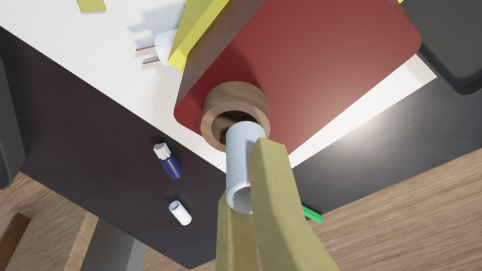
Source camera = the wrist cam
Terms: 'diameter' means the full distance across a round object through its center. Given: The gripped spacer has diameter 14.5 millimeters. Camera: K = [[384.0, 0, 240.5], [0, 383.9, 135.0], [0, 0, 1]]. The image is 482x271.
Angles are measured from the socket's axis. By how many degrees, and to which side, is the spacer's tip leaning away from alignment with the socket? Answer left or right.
4 degrees, left
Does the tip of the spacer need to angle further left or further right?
Further right
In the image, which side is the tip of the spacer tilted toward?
Left
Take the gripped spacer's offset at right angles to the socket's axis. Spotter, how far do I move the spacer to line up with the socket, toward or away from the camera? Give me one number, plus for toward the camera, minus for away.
+1.6 mm
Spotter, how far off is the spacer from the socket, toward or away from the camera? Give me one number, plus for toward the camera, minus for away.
-1.6 mm
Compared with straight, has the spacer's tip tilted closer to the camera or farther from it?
Farther from the camera.
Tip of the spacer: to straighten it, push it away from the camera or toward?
Toward
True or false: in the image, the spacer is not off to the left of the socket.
True
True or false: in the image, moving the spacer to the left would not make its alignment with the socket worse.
True
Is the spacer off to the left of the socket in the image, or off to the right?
It's off to the right.
